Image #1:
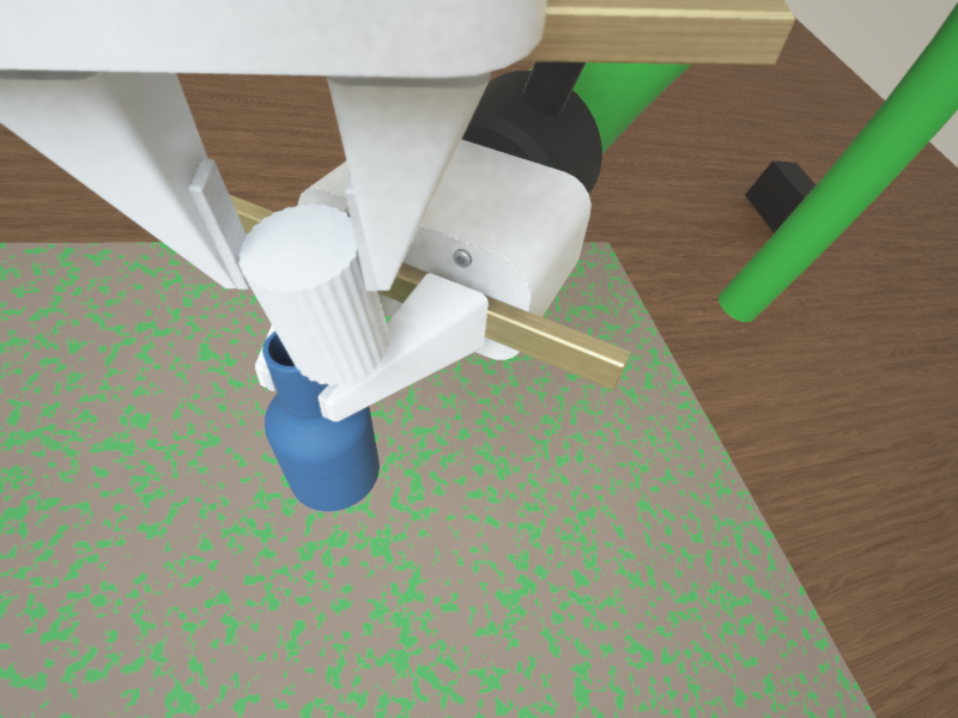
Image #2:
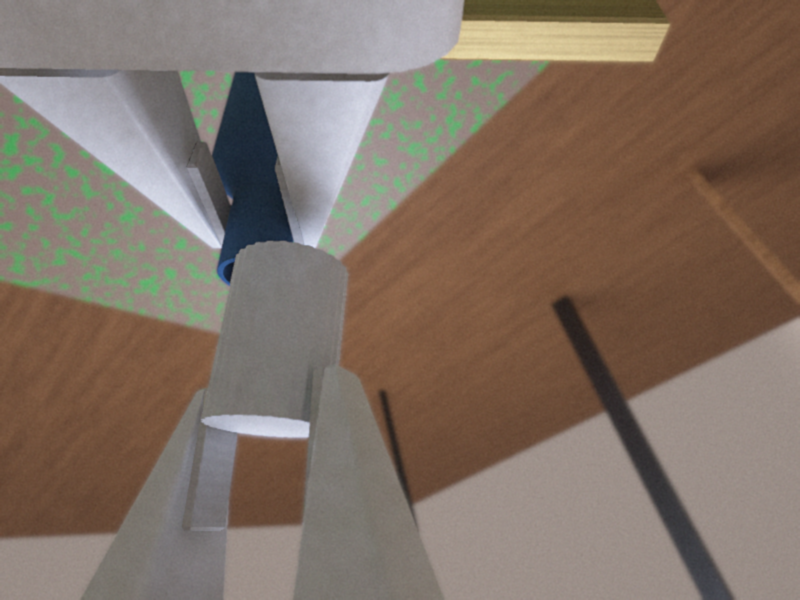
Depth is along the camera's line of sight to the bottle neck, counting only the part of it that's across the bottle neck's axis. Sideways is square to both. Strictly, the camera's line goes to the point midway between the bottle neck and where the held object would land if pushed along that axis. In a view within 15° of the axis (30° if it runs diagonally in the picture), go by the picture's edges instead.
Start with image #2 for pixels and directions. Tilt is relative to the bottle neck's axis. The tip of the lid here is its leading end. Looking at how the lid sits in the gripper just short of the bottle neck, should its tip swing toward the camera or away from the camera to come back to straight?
Its tip should swing 7° away from the camera.
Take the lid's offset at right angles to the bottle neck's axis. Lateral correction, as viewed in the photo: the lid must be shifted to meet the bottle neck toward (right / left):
Left
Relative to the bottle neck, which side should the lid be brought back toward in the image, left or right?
Left
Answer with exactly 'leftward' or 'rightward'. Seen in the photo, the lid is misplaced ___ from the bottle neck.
rightward
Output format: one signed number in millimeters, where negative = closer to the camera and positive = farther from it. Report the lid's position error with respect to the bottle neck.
-6.9
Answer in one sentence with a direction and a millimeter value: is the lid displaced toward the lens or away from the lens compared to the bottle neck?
It is displaced 6.9 mm toward the lens.
